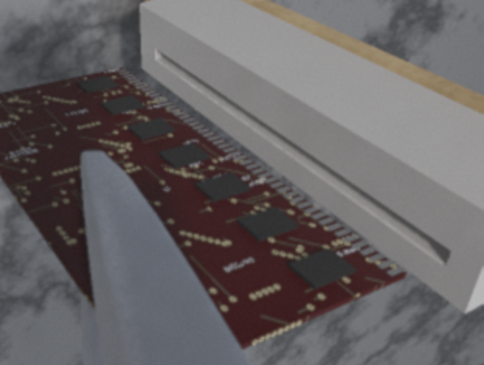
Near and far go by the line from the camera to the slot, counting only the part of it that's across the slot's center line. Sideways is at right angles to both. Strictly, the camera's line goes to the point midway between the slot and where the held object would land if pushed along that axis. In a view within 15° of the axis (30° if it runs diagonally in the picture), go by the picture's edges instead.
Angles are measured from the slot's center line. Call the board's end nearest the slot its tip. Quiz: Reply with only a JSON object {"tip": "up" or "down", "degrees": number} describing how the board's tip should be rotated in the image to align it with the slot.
{"tip": "up", "degrees": 5}

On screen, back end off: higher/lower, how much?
Higher, 5°

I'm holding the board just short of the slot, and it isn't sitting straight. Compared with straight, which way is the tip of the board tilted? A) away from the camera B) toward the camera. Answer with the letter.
A

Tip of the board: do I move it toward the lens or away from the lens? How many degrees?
Toward the lens, 9°

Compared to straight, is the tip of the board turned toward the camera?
No
